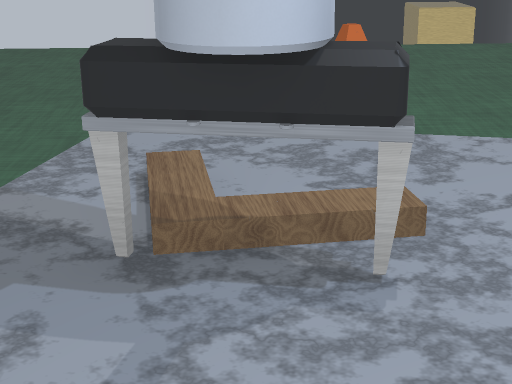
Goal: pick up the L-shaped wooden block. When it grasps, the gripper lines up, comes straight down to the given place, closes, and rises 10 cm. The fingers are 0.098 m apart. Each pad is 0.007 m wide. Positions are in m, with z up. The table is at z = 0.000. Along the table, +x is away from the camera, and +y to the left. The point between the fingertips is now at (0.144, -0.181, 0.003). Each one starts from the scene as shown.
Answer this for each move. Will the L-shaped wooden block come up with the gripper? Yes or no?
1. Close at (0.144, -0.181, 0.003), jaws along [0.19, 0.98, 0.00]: No
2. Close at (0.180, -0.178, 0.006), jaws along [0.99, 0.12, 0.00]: Yes
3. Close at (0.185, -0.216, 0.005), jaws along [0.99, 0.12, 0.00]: Yes
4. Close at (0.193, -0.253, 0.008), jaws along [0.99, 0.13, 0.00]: Yes
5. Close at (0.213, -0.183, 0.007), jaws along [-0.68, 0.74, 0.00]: No
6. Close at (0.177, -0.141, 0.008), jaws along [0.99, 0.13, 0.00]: No
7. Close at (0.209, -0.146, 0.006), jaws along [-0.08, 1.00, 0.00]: Yes
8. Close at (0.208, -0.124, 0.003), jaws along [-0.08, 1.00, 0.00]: Yes
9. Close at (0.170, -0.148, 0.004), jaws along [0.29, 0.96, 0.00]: No
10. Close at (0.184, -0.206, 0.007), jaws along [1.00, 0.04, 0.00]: Yes
